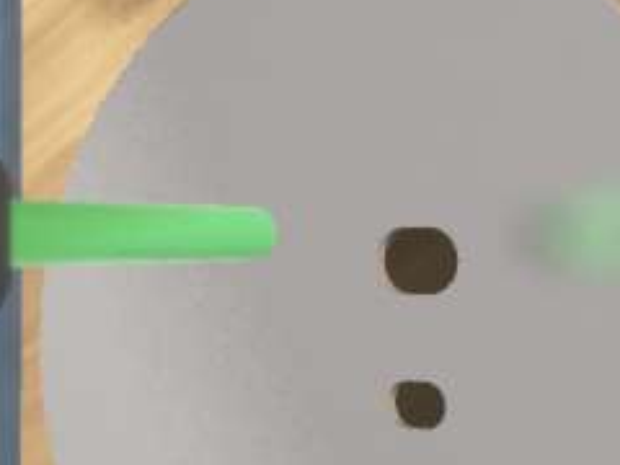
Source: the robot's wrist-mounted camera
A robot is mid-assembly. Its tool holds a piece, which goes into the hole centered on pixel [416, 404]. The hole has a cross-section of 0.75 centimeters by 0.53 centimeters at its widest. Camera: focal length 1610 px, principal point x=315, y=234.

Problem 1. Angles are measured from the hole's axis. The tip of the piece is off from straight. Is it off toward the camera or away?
away
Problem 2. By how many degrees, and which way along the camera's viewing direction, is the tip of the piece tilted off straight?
8° away from the camera
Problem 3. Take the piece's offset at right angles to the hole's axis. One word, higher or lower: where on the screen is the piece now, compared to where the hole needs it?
higher
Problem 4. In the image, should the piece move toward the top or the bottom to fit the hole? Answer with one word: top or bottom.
bottom
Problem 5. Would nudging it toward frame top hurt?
Yes
